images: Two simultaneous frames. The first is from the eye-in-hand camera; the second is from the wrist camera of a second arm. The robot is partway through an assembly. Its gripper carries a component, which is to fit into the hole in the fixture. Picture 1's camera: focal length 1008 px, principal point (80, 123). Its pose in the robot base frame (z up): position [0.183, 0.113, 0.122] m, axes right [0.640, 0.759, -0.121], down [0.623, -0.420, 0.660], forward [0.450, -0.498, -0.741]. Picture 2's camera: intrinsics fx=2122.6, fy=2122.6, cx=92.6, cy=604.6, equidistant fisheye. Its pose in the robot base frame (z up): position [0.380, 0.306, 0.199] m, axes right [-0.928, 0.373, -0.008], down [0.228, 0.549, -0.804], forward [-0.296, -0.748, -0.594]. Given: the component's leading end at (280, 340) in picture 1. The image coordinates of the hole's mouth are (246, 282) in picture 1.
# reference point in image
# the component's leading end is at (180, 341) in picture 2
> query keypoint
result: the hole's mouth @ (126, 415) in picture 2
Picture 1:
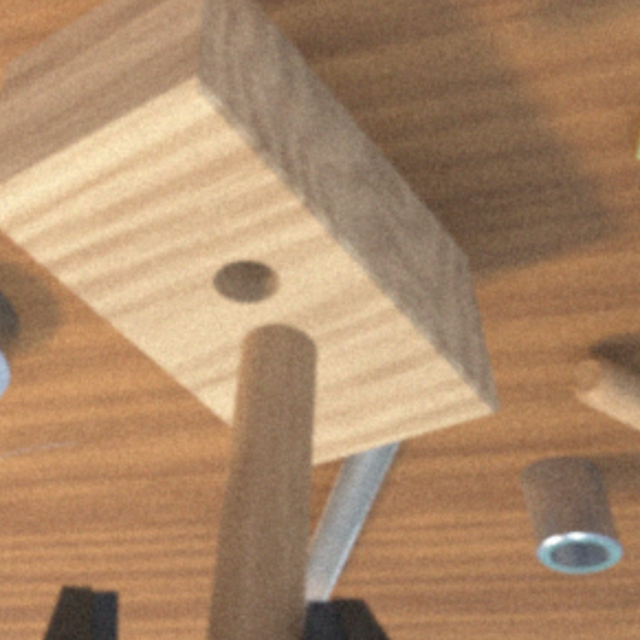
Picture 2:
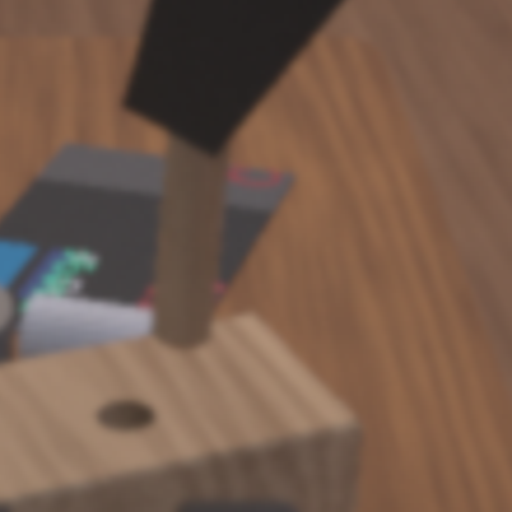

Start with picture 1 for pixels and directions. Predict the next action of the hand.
Swing the component's tail end 5° right and 3° to the far side, pivoting on its tip. Shift the component 4 mm left and 9 mm to the far side. Then guide it straight in.
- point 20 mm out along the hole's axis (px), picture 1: (246, 409)
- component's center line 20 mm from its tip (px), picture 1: (267, 490)
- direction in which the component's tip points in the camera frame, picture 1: [0.22, -0.62, 0.76]
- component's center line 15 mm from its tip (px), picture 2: (189, 245)
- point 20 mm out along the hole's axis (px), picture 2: (126, 299)
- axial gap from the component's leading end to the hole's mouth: 16 mm
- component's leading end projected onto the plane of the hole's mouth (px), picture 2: (178, 435)
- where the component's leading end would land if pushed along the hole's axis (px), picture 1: (277, 239)
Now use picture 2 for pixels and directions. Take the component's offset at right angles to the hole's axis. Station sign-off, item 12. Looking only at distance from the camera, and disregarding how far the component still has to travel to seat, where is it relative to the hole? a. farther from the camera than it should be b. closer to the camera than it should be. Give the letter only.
b
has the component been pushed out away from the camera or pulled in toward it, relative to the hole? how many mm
pulled in toward the camera, 5 mm
